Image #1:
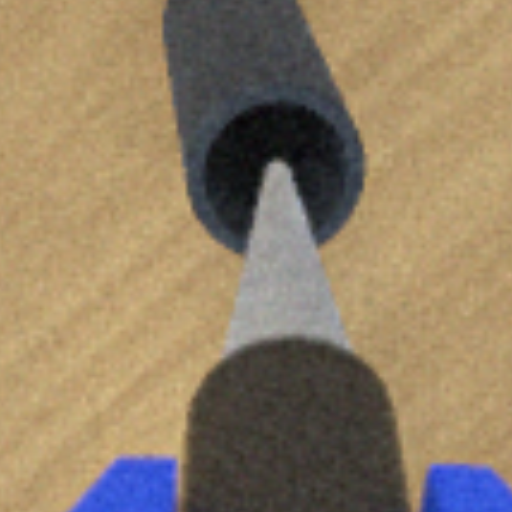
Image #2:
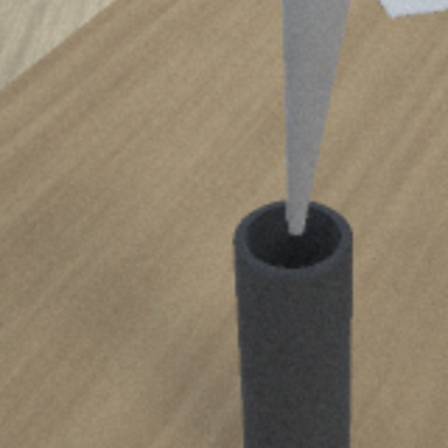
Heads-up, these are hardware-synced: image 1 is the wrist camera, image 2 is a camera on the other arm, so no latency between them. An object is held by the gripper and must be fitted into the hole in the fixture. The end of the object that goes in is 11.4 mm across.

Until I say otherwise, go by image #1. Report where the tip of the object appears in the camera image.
[277, 173]
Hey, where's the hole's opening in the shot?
[276, 175]
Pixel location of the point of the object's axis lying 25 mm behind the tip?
[282, 274]
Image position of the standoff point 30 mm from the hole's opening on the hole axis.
[314, 301]
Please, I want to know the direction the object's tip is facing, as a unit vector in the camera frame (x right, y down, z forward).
[0.01, -0.60, 0.80]
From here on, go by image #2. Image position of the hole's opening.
[293, 235]
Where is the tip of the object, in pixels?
[295, 229]
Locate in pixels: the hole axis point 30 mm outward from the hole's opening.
[289, 65]
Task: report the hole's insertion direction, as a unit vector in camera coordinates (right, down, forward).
[-0.01, 0.86, 0.51]
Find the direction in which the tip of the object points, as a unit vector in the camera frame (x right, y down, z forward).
[-0.09, 0.87, 0.48]
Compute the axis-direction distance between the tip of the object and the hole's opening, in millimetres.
2
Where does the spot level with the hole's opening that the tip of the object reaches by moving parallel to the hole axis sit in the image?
[295, 239]
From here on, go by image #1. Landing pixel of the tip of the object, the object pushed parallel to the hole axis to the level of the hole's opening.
[275, 166]
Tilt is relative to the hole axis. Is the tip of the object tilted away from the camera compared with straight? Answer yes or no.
yes
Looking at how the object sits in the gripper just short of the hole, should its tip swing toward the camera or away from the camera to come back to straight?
Its tip should swing 2° toward the camera.
